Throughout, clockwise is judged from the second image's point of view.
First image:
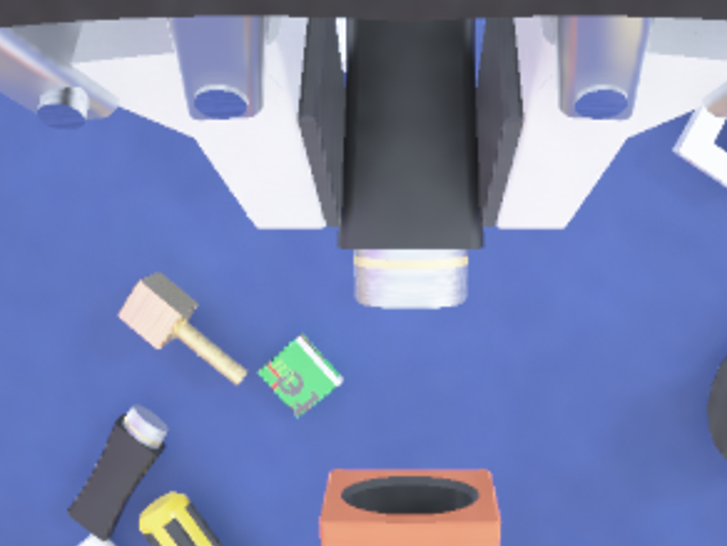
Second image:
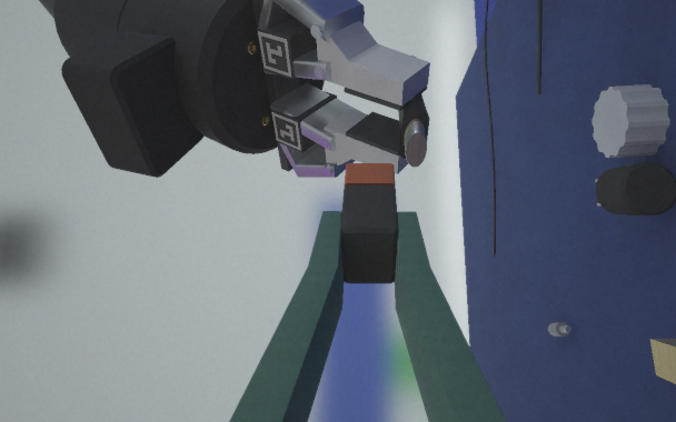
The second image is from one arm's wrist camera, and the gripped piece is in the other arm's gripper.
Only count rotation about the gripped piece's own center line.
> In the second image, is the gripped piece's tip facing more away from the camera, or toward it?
Toward
